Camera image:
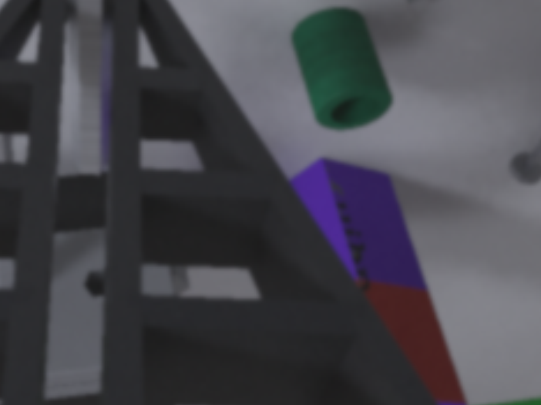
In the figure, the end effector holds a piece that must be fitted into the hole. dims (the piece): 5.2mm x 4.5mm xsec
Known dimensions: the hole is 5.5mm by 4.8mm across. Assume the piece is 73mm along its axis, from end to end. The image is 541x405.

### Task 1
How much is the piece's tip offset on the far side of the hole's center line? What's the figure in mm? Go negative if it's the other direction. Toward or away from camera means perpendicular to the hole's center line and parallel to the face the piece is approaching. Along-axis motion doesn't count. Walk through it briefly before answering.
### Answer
Tip at (91, 160), hole at (98, 283)
Gap along the axis ≈ 44.0 mm
Pushed straight in, it lands at (85, 289)
Its miss has a component of 7.0 px toward the camera
Scale that way ≈ 5.49 px/mm
Offset = 7.0 / 5.49 = 1.3 mm
Answer: -1.3
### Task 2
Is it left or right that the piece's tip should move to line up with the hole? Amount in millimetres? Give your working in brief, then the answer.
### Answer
Tip at (91, 160), hole at (98, 283)
Gap along the axis ≈ 44.0 mm
Pushed straight in, it lands at (85, 289)
Its miss has a component of 13.2 px left
Scale that way ≈ 5.77 px/mm
Offset = 13.2 / 5.77 = 2.3 mm
Answer: right, 2.3 mm
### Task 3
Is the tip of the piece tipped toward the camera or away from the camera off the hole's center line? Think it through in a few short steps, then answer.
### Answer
Tip at (91, 160)
30 mm back along its center line: (90, 40)
If it were straight, that would be at (96, 29)
The difference has a component of 10.5 px toward the camera
At about 6.87 px/mm, that's 10.5 / 6.87 = 1.5 mm
Its rear end leans asin(1.5 / 30) = 3° that way, so its tip points away from the camera
Answer: away
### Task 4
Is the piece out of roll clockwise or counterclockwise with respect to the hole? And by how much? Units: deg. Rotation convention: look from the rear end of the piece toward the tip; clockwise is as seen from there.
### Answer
clockwise, 9 degrees
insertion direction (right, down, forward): [-0.03, 0.63, 0.78]
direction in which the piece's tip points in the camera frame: [-0.01, 0.59, 0.81]
